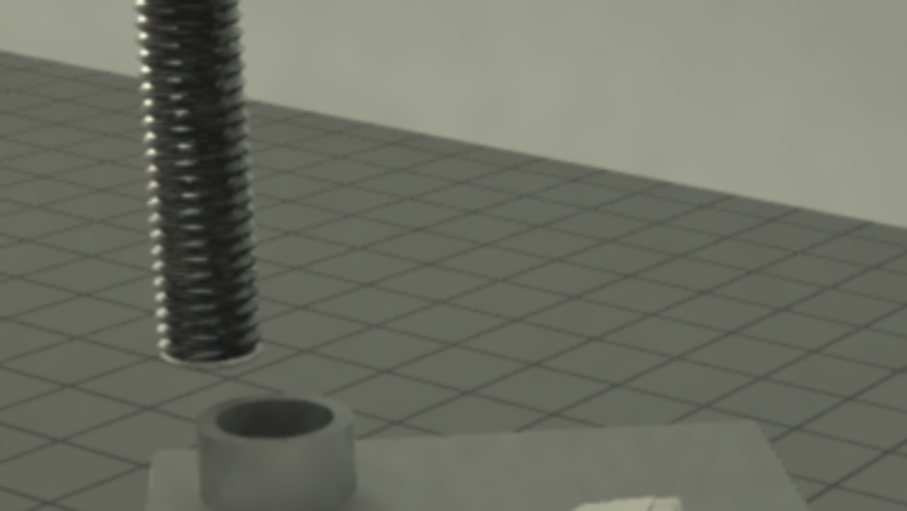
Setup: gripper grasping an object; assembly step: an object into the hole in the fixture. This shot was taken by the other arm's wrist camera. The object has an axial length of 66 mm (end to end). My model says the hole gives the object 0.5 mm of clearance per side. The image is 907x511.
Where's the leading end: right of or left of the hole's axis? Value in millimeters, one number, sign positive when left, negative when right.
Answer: 6.6
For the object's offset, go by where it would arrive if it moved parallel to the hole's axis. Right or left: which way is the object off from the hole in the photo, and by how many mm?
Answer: Left, 6.6 mm
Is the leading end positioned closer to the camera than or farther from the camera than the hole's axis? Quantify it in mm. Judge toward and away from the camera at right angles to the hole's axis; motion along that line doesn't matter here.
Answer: 19.5 mm farther
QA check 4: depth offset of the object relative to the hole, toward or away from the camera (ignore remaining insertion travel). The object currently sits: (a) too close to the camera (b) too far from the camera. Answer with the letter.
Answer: b
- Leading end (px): (211,355)
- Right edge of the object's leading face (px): (261,352)
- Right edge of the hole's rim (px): (334,415)
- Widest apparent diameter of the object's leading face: 101 px
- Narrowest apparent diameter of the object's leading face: 31 px
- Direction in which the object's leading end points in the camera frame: [-0.06, 0.94, 0.35]
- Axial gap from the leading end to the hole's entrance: 1.3 mm
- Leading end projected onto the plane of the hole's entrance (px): (212,365)
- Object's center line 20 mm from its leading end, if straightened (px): (201,193)
